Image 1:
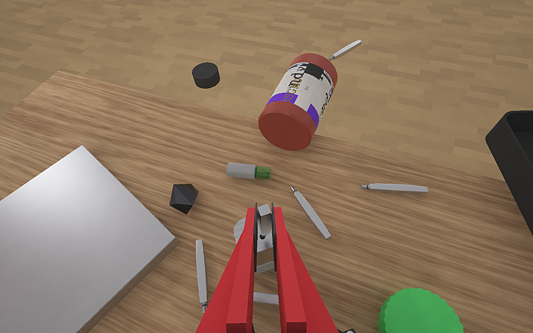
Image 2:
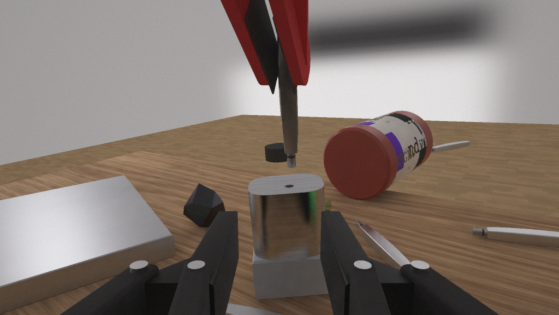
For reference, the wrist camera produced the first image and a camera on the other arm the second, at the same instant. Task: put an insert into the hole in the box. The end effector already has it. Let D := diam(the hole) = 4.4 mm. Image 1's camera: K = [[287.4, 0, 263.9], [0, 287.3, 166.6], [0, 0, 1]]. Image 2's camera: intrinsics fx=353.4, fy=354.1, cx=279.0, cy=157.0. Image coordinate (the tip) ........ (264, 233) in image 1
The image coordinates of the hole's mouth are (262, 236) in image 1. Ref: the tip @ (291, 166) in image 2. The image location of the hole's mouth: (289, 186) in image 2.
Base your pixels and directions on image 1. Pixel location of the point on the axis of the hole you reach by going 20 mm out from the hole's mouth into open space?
(260, 225)
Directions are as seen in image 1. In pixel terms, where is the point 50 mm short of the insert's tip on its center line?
(264, 215)
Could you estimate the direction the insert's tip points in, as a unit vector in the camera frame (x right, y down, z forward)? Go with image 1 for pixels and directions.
[0.00, 0.41, 0.91]
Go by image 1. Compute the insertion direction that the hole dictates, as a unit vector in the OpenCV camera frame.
[0.07, 0.56, 0.82]
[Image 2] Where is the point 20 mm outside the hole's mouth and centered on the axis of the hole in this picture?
(286, 144)
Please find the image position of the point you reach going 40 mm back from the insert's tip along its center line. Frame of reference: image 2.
(287, 78)
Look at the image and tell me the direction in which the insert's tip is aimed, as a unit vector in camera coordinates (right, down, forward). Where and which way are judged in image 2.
[0.06, 0.90, 0.43]
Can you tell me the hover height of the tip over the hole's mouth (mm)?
10 mm
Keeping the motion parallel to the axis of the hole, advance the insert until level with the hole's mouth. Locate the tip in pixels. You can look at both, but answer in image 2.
(293, 187)
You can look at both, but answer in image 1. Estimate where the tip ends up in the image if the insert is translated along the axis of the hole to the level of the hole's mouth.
(265, 238)
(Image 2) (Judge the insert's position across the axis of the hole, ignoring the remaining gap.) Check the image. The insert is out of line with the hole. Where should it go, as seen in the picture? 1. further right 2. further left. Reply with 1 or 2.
2
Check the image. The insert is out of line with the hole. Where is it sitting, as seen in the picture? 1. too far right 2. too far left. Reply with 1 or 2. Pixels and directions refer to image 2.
1
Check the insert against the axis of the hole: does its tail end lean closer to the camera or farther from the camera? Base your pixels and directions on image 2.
closer
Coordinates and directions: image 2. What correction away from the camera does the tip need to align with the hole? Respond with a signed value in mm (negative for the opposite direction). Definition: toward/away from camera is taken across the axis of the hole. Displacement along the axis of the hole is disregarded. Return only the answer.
+2
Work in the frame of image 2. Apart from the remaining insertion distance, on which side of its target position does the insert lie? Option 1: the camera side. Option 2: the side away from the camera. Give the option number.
1
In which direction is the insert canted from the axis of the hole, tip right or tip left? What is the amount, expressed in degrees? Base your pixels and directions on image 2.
left, 0.7°
